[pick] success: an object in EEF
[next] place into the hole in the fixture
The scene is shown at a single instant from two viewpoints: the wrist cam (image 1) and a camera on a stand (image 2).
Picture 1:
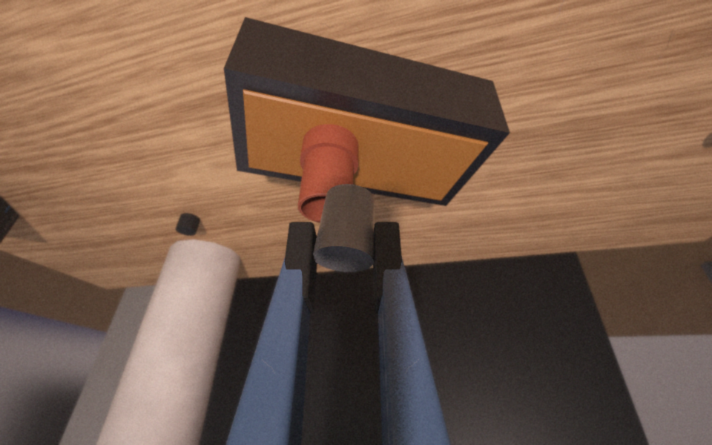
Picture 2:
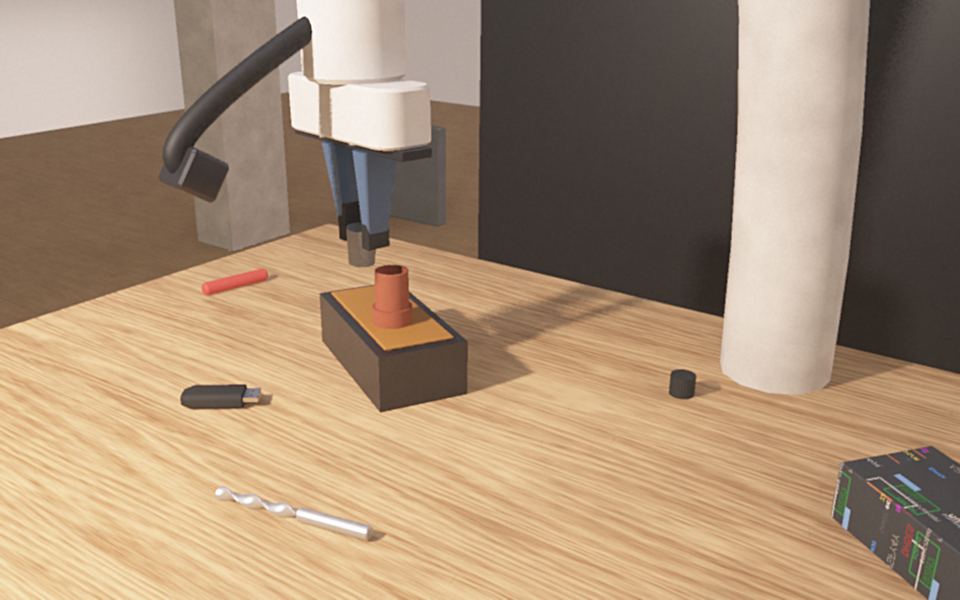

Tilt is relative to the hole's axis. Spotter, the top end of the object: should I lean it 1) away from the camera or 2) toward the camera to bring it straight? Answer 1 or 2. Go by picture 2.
1
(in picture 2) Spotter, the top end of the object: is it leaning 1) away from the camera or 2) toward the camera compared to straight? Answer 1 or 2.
2
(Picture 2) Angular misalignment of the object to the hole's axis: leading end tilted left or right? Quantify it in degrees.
Left, 2 deg
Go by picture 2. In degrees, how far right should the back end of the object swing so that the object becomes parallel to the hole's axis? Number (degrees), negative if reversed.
-2
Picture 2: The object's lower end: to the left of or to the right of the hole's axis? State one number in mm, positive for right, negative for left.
-18.5
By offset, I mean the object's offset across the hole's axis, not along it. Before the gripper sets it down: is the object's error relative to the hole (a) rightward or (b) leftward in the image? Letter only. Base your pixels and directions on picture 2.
b
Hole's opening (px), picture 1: [324, 210]
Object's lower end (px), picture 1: [350, 199]
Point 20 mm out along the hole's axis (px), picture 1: [320, 255]
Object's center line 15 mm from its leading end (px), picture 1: [345, 236]
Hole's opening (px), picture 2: [391, 269]
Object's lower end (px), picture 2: [361, 262]
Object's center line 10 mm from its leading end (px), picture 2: [361, 247]
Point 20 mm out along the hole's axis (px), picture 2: [390, 239]
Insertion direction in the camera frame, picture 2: [-0.01, 0.93, 0.36]
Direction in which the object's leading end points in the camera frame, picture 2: [-0.05, 0.92, 0.40]
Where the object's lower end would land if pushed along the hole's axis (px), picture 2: [362, 270]
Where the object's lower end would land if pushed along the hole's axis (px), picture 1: [350, 187]
